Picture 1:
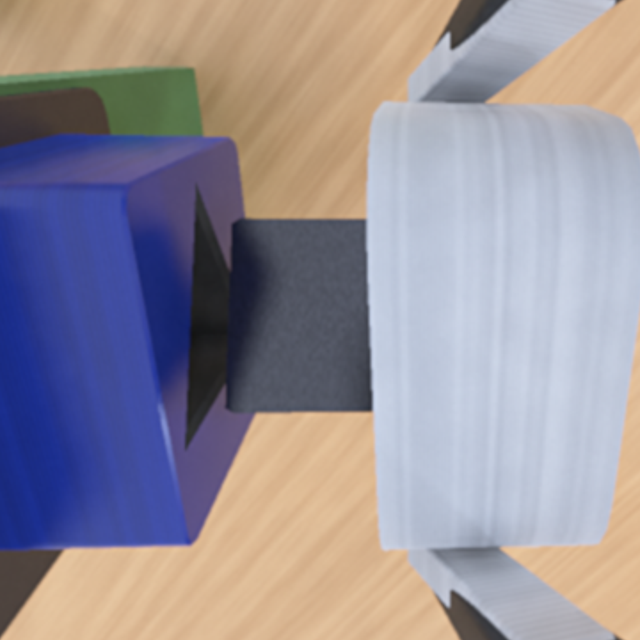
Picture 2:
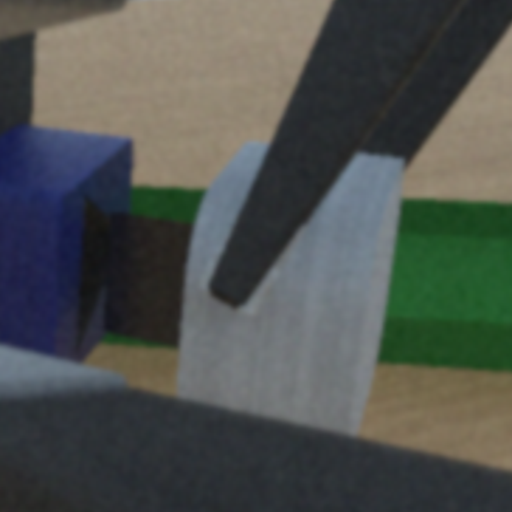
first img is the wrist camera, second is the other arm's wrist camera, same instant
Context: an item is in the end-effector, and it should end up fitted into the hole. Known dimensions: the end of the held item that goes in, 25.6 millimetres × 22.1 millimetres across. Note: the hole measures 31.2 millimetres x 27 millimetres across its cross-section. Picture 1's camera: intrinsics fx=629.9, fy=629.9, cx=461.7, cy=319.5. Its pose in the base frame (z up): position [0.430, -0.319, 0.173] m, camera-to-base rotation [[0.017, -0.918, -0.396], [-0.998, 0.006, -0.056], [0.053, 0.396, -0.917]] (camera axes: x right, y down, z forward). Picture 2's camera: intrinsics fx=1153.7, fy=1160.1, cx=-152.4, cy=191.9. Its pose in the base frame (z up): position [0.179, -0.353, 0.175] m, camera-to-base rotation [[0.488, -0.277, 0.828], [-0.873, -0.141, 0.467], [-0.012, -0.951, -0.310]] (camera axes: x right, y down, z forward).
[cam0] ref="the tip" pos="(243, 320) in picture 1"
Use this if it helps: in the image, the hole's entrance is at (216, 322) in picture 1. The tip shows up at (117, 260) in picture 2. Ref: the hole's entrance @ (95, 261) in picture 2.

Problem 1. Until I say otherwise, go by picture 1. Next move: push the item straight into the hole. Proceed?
Yes. It's lined up and straight, so guide it straight in.
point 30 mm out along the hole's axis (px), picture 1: (427, 322)
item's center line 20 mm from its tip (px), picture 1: (386, 320)
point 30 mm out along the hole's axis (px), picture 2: (249, 288)
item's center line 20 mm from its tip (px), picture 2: (218, 277)
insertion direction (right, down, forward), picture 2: [-0.87, -0.14, 0.47]
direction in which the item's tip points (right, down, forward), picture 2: [-0.87, -0.14, 0.47]
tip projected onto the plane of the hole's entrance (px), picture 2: (97, 256)
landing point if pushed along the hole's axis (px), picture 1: (213, 320)

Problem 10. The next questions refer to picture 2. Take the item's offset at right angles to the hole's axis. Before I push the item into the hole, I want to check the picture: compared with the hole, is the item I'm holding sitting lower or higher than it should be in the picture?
higher

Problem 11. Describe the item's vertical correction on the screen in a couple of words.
Move it down
